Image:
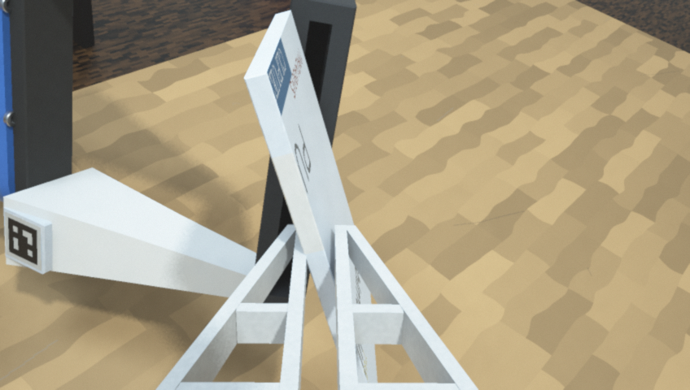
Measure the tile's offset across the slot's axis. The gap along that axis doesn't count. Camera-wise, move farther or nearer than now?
Farther
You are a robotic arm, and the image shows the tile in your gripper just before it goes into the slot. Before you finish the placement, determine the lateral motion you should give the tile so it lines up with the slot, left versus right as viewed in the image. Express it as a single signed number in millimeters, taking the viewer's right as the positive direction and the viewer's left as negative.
-6.4 mm
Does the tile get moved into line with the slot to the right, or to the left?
left
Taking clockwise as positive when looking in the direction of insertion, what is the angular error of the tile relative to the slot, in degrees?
-25°
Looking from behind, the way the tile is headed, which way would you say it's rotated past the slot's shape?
Counterclockwise.
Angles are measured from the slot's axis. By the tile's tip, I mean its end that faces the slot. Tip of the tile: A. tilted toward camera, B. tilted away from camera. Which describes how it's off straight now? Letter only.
A
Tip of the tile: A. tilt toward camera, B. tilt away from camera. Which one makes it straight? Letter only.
B
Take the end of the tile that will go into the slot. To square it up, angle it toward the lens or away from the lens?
Away from the lens
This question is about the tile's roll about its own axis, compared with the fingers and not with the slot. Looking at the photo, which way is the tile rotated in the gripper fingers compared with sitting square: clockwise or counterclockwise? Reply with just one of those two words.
counterclockwise
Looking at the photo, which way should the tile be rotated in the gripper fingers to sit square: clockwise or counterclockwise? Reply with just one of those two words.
clockwise
